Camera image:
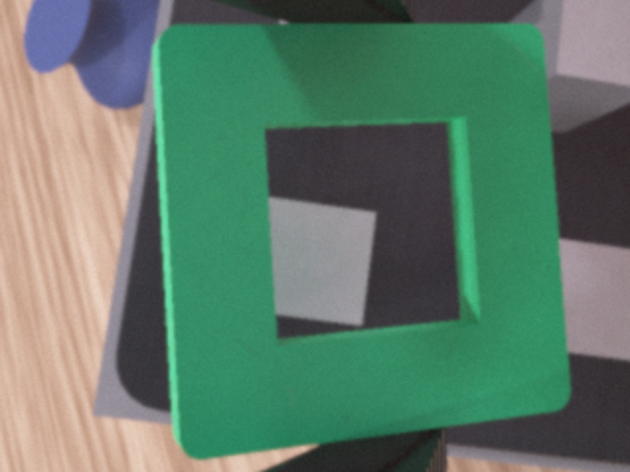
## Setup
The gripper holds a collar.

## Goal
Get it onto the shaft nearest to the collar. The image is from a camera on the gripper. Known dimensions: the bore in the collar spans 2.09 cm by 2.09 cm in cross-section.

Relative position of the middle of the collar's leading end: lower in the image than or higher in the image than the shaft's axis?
Higher
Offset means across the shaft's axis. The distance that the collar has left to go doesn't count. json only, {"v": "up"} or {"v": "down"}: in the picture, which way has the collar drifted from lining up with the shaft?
{"v": "up"}
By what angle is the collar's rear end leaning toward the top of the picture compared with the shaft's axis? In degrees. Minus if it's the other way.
-4
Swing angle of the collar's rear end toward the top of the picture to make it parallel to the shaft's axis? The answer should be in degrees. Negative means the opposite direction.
4
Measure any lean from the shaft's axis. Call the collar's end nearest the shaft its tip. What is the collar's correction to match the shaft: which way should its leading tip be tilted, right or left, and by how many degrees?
Right, 9 degrees
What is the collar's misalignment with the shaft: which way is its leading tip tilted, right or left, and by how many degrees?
Left, 9 degrees
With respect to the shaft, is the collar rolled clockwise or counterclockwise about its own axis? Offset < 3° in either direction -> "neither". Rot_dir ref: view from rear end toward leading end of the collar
Counterclockwise
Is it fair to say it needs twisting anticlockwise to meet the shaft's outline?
No
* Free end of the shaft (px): [313, 260]
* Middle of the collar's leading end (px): [359, 226]
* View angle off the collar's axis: 18°
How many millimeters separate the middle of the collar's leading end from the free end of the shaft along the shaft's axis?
Hard to tell from nearly end-on: about 39 to 55 mm. A look from the side would help.
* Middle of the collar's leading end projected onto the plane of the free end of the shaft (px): [308, 249]
